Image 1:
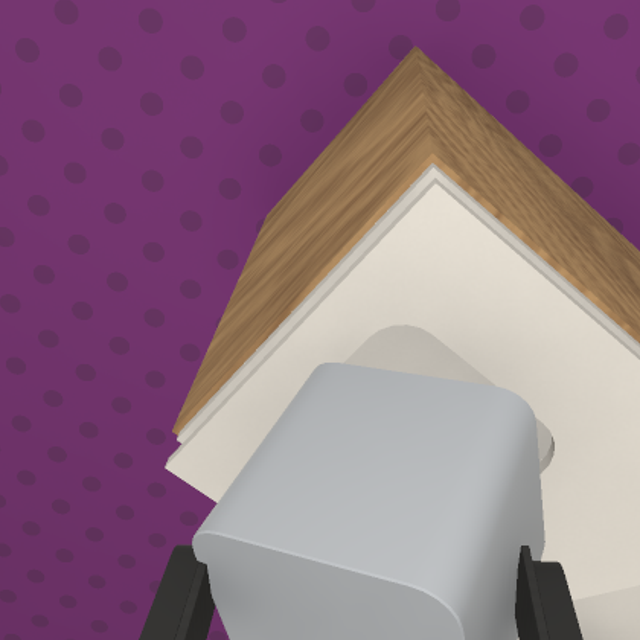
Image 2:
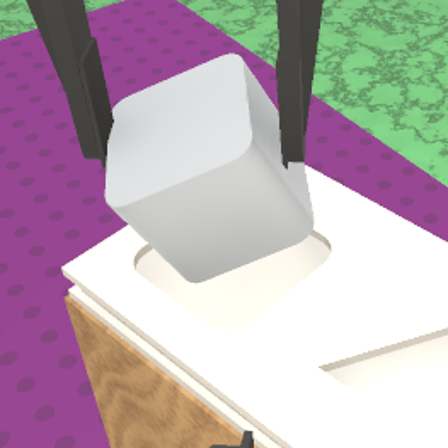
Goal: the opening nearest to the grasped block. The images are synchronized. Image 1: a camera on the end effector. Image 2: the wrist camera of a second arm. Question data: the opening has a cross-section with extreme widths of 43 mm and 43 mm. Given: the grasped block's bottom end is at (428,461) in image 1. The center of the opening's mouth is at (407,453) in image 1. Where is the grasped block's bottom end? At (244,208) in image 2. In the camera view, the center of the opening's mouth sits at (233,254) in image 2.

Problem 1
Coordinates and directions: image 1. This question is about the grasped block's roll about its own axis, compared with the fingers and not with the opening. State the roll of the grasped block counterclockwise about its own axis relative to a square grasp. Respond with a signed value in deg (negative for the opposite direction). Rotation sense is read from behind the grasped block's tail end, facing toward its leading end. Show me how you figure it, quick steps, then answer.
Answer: Across its leading end, its midline runs from (327,441) to (541,483)
Square in the fingers, that would run from (325,425) to (540,500)
So it's rolled about 12° counterclockwise
Answer: 12
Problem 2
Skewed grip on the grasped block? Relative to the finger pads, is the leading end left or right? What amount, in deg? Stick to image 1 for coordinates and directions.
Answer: right, 21 degrees
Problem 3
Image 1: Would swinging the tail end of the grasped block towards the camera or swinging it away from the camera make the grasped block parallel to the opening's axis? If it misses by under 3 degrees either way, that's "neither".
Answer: towards
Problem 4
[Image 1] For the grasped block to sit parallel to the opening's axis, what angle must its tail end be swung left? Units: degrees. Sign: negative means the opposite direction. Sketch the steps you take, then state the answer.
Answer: Leading end at (428,461)
30 mm back along its center line: (355,613)
If it were straight, that would be at (436,601)
The difference has a component of 83.0 px left
At about 7.25 px/mm, that's 83.0 / 7.25 = 11.4 mm
Its tail end leans asin(11.4 / 30) = 22° that way, so its leading end points right
Answer: -22
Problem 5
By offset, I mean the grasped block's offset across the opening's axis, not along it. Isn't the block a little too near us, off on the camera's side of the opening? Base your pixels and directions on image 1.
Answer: Yes
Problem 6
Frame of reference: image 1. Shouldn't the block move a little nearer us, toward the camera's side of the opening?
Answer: No
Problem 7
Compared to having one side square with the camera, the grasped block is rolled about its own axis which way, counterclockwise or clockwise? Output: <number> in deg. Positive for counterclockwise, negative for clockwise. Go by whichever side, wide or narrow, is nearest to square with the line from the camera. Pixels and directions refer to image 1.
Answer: 25
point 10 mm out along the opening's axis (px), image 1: (408,489)
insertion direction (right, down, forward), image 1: [0.02, -0.40, 0.92]
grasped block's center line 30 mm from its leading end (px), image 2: (188,141)
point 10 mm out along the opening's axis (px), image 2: (230,227)
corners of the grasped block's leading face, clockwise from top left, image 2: (180,183), (299,133), (317,236), (184,290)
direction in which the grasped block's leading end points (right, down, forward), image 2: [0.33, 0.61, 0.72]
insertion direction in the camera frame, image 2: [-0.03, 0.79, 0.61]
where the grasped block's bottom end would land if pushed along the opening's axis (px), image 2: (247,237)
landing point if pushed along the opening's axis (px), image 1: (425,423)
